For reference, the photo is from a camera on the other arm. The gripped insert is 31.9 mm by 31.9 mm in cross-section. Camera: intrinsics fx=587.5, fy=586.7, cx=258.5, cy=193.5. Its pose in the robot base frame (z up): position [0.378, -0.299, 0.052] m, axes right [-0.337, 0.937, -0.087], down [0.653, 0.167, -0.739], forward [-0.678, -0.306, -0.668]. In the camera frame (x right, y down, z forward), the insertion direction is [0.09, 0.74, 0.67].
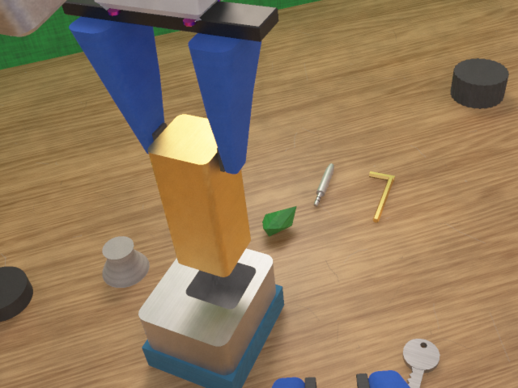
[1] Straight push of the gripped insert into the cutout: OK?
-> Yes. It's lined up and straight, so push it straight in.
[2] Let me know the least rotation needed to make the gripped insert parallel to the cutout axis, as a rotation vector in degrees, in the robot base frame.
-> [0, 0, 0]
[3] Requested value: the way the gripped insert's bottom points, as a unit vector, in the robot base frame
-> [0.00, 0.00, -1.00]
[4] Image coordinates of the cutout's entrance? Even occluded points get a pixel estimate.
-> (221, 281)
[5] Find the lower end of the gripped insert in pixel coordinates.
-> (214, 249)
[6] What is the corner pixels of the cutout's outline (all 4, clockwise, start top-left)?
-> (209, 254), (258, 268), (233, 311), (182, 294)
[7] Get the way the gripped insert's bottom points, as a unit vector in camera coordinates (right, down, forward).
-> [0.09, 0.74, 0.67]
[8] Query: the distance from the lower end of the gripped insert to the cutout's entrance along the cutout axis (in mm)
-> 27.0
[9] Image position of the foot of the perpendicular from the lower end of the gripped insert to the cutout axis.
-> (214, 249)
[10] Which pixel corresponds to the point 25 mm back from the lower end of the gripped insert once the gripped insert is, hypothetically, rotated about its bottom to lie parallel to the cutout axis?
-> (208, 217)
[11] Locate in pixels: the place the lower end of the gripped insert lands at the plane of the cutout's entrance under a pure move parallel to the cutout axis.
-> (221, 281)
